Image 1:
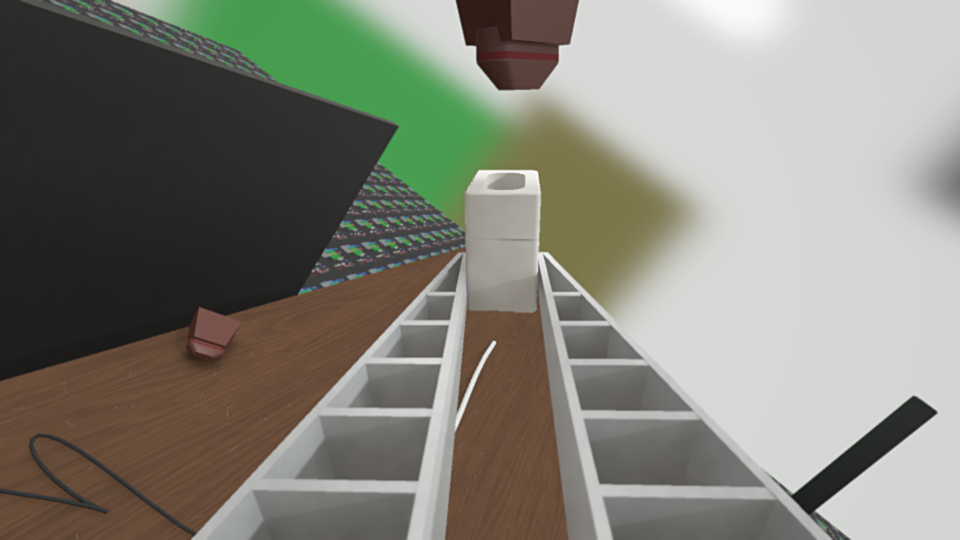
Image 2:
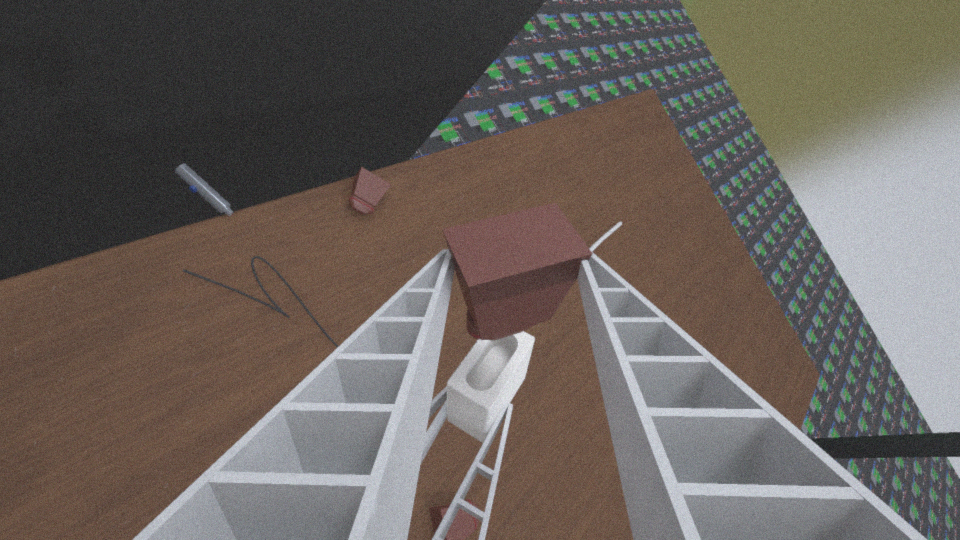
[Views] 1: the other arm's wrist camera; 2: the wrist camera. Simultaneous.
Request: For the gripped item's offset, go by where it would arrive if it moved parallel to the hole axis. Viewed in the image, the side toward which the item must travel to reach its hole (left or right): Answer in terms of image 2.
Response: Left

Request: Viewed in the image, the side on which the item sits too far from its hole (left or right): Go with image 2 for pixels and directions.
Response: Right

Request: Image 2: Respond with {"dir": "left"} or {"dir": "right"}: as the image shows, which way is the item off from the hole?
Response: {"dir": "right"}

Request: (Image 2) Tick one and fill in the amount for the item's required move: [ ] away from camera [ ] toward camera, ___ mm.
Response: Away from camera, 1.9 mm

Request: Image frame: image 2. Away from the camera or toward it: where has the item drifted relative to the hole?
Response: Toward it

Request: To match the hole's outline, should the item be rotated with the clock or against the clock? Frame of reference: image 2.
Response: against

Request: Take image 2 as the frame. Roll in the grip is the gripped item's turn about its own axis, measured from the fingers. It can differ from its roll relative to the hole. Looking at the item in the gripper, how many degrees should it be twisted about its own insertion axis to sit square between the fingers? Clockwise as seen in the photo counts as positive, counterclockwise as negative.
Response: 22.7°

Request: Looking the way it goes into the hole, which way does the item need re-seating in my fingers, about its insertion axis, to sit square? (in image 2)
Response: Clockwise

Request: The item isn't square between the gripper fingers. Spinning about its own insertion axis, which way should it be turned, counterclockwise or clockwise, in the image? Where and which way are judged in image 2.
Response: clockwise
